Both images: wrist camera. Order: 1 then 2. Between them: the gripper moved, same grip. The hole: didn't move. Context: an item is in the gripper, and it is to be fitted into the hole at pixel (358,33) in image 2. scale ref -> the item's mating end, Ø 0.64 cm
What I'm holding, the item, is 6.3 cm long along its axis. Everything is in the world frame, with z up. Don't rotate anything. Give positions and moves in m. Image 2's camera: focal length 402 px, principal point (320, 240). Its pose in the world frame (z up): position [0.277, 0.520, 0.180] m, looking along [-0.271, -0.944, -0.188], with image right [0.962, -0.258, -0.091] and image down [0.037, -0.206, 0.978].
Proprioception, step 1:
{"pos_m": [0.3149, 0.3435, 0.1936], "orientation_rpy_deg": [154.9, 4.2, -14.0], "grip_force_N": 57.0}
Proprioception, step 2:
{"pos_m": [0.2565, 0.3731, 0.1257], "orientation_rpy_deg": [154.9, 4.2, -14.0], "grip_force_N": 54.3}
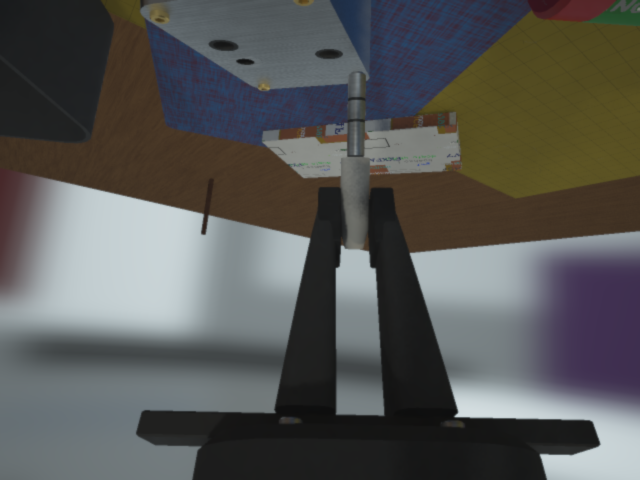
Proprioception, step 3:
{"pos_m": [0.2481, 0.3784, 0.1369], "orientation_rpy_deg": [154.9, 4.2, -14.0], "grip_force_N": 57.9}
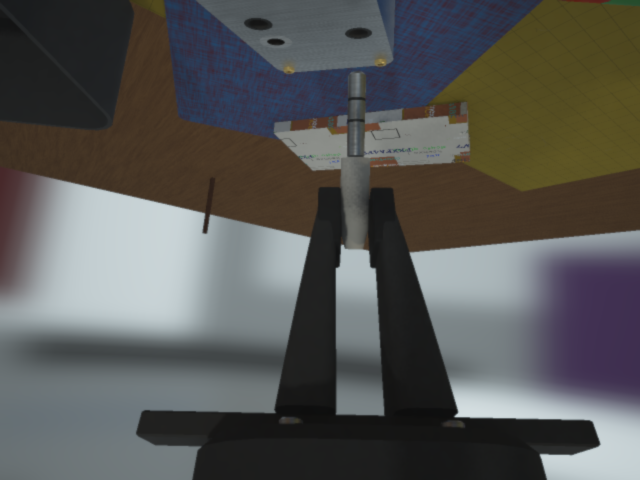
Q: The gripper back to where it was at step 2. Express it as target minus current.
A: [0.0084, -0.0053, -0.0112]
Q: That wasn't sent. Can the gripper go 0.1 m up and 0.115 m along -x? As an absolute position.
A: [0.1331, 0.3784, 0.2369]
